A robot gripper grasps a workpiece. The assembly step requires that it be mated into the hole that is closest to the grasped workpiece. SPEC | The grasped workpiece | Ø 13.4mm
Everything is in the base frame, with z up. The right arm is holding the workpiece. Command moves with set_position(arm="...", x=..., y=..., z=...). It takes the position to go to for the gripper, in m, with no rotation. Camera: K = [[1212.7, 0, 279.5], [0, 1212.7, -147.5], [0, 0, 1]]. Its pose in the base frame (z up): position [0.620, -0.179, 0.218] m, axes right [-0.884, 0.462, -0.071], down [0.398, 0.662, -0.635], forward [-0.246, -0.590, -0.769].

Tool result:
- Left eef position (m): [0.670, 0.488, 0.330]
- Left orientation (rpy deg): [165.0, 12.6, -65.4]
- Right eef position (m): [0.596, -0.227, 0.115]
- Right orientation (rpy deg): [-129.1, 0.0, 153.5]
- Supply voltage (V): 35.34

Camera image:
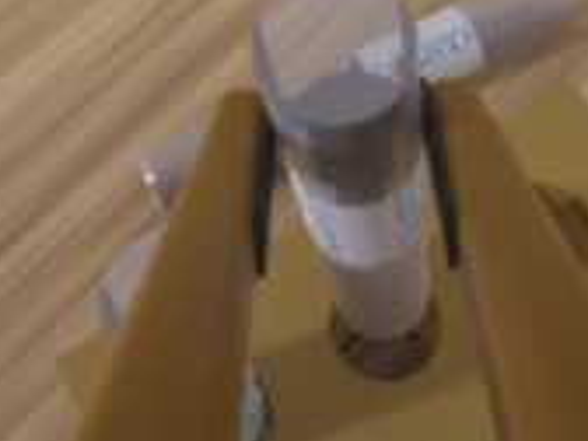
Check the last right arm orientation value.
[-129.1, 0.0, 153.5]
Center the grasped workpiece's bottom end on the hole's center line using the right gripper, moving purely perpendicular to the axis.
set_position(arm="right", x=0.597, y=-0.224, z=0.115)
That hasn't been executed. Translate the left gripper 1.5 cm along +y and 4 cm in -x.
set_position(arm="left", x=0.630, y=0.503, z=0.330)
